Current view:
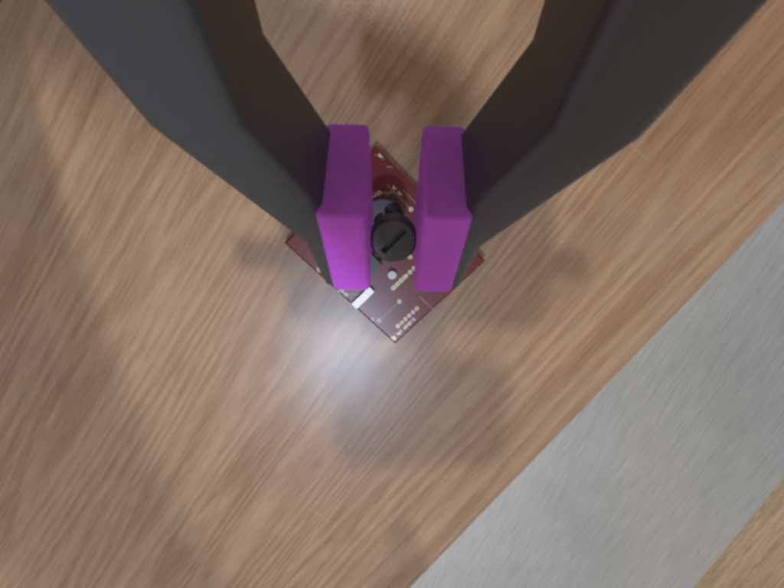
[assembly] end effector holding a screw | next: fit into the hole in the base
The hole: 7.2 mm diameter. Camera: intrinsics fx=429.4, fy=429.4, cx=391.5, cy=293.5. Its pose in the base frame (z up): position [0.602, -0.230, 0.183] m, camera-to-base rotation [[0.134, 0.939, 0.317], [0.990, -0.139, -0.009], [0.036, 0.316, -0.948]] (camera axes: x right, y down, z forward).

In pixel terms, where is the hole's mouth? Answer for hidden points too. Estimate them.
[382, 221]

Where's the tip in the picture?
[393, 211]

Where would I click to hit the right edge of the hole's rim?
[392, 221]

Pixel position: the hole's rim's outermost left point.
[373, 221]

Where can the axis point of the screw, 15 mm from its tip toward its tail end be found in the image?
[393, 230]

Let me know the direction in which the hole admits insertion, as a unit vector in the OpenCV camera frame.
[-0.04, -0.32, 0.95]

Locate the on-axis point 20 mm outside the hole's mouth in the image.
[383, 231]

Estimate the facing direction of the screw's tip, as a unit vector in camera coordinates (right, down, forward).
[0.01, -0.48, 0.88]

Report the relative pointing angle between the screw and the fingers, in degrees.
55

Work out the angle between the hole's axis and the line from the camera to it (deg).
9

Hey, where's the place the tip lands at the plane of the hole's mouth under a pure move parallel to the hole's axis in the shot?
[389, 197]

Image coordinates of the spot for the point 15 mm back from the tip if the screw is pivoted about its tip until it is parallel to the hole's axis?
[396, 219]

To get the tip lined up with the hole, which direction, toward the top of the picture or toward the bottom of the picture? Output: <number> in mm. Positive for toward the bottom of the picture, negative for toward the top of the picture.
9.1

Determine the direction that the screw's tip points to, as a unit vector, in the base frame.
[-0.17, 0.07, -0.98]

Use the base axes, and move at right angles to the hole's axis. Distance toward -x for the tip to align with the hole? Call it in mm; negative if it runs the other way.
-8.7

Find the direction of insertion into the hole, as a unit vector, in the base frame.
[0.00, 0.00, -1.00]

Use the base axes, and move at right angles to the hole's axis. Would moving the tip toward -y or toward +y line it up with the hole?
-y

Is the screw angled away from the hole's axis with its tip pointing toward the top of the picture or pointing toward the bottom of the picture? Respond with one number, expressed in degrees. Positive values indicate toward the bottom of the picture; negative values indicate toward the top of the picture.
-10

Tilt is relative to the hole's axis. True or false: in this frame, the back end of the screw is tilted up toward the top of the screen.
False
